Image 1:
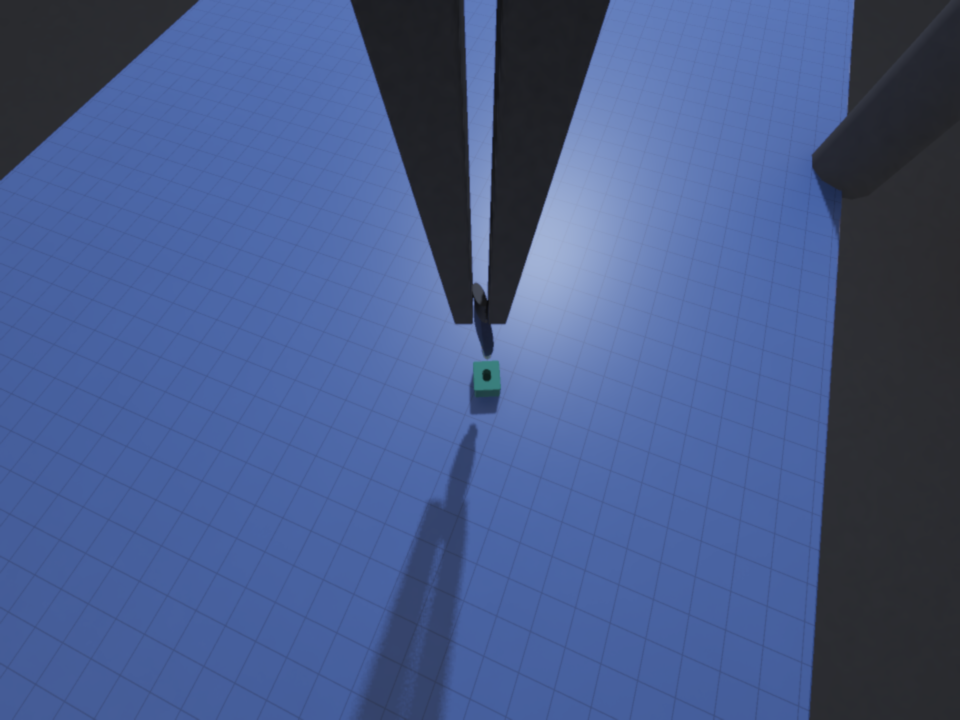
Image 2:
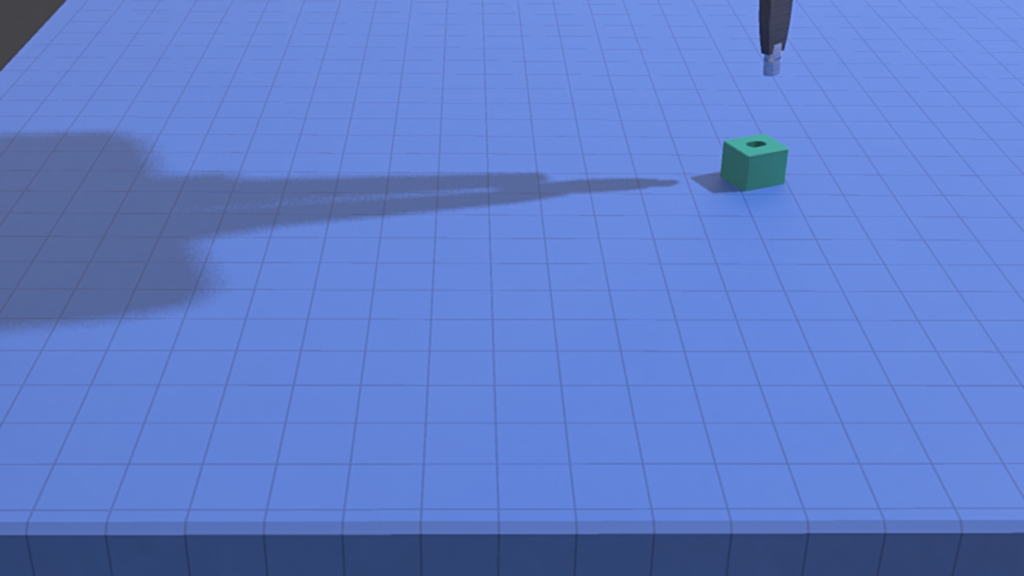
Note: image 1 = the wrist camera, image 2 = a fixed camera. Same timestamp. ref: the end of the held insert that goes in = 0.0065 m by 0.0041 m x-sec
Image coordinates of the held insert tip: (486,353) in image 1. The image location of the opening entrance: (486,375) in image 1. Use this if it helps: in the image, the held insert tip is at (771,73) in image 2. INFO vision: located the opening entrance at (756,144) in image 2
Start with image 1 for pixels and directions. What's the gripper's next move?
Swing the held insert's upper end 3° right, pivoting on its bottom. Twist it 17° clockwise, as seen from its upper end. Shift the held insert 3.0 mm closer to the camera. Then slide it straight in.
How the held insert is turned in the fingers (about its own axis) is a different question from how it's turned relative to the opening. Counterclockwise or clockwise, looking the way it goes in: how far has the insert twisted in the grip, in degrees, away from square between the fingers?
counterclockwise, 20 degrees
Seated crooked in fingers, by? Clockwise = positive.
-20°
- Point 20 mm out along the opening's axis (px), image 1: (486,362)
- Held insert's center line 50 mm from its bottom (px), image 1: (481,307)
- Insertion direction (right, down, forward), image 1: [0.01, 0.37, 0.93]
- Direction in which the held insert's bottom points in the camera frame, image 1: [0.06, 0.35, 0.94]
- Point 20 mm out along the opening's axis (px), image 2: (762,87)
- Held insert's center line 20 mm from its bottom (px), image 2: (775,14)
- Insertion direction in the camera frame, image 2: [-0.02, 0.88, 0.47]
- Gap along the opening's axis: 24.4 mm
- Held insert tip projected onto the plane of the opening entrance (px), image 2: (763,142)
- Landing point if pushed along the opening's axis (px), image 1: (486,370)
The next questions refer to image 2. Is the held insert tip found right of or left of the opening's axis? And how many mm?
Right, 2.4 mm
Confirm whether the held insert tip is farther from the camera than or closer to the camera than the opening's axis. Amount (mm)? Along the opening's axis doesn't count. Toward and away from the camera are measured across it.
Farther, 1.9 mm
